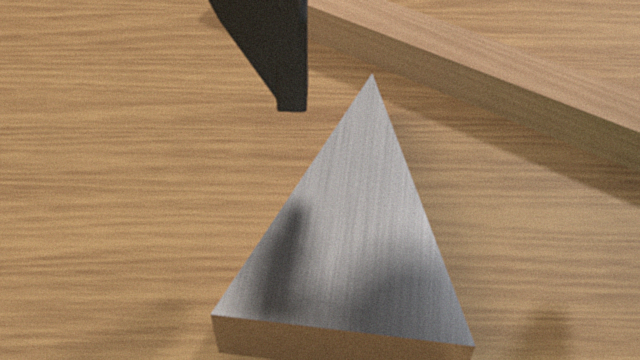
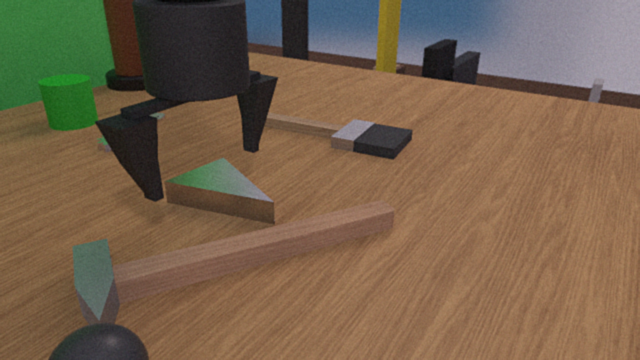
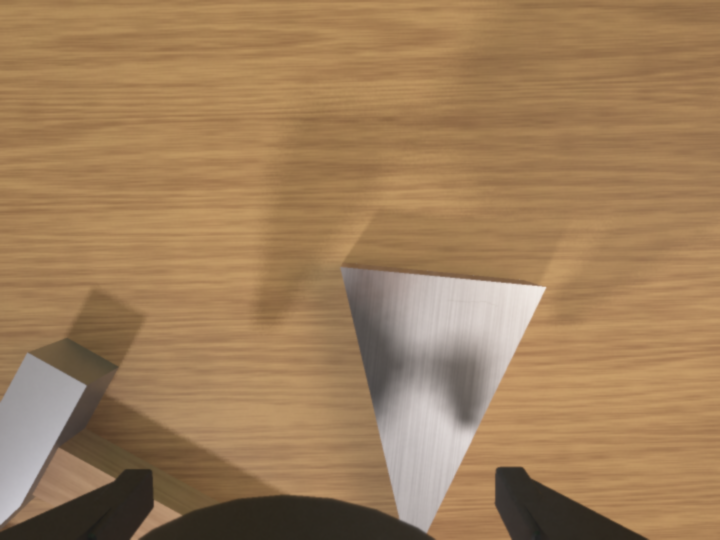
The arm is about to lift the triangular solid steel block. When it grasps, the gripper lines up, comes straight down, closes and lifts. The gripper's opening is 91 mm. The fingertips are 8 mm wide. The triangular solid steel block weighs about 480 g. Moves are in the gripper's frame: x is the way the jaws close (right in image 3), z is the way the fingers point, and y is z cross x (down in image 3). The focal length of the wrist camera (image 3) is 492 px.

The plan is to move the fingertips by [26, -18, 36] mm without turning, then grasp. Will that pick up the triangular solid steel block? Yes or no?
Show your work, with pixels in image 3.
Open fingertips: [272, 381] and [542, 379]
Their height above the table: 9 mm
Way in: clear.
The fingers overlap it by 11 mm from their tips.
Width at the pads: 42 mm
Once gripped, the pads press on it about 20° from head-on.
Weight: about 480 g
Center of mass: [427, 367], 4 mm horizontally from the middle of where it's gripped
The pads can hold that.
Answer: Yes

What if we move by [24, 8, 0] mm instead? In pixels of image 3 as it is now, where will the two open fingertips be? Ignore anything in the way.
[246, 517] and [584, 516]

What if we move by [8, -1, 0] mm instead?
[185, 485] and [526, 483]

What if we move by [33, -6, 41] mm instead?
[295, 409] and [556, 408]
